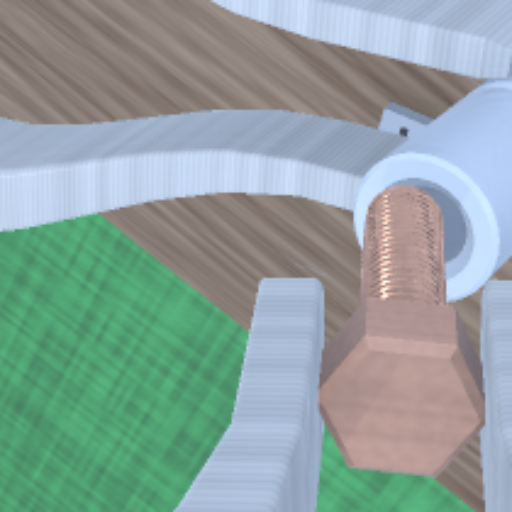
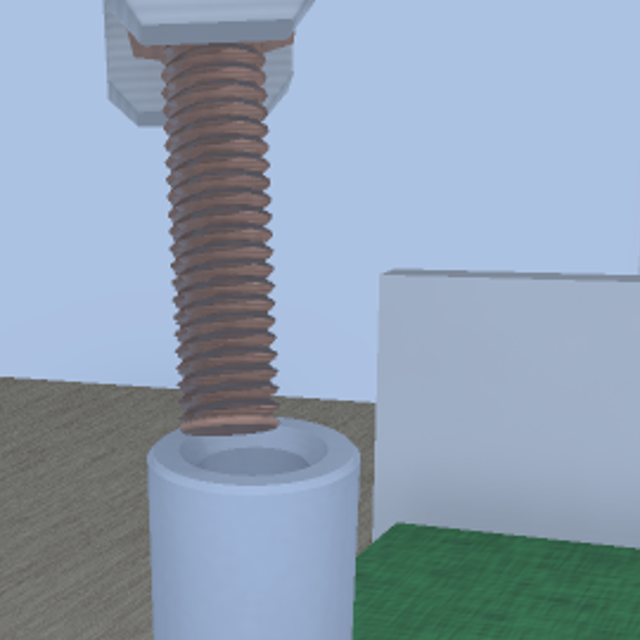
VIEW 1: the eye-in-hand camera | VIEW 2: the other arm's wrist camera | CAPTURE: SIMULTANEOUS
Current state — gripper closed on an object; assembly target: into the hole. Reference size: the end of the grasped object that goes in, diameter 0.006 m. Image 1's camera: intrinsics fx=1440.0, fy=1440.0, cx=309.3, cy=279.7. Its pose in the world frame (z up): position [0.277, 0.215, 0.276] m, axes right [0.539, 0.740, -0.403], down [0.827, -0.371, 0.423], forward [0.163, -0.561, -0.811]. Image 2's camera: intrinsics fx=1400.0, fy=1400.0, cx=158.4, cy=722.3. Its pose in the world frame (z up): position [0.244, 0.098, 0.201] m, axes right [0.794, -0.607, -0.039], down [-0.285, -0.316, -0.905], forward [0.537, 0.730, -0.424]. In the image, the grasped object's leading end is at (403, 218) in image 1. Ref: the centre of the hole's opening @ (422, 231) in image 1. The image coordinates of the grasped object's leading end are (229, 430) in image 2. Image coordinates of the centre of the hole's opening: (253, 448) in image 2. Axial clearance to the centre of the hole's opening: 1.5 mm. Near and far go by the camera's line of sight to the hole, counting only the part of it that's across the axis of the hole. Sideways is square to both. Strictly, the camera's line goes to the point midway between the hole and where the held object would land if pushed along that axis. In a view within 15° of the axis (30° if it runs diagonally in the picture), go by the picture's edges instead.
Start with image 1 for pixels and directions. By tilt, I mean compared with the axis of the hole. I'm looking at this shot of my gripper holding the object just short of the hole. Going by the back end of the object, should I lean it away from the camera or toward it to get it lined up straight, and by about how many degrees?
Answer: Away from the camera, 18°
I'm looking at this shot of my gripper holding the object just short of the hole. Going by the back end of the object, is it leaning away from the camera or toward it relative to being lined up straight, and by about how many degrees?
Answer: Toward the camera, 18°
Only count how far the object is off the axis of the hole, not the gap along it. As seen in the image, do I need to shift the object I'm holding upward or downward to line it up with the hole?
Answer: downward
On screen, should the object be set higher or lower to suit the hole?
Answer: lower
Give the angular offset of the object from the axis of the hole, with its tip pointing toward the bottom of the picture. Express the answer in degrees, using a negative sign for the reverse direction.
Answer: -19
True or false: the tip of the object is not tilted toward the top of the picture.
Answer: False
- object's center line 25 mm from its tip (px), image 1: (401, 390)
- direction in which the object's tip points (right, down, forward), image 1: [0.06, -0.46, 0.89]
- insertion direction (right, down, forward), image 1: [0.49, -0.41, 0.77]
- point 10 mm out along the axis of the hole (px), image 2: (254, 275)
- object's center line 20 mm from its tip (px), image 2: (213, 71)
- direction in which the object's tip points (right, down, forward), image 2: [0.05, 1.00, 0.08]
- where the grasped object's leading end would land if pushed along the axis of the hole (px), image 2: (229, 455)
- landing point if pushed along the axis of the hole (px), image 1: (412, 211)
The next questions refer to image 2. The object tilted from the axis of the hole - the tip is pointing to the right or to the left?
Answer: right
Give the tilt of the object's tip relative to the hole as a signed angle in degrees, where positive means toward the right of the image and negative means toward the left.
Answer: +3°
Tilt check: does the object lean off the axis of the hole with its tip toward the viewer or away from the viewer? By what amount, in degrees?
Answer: toward, 26 degrees
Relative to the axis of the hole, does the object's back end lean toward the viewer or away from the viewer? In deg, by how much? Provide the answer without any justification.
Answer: away, 26 degrees
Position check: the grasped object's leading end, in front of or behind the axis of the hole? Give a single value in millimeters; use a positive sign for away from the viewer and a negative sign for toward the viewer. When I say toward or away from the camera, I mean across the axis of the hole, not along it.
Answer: -1.0
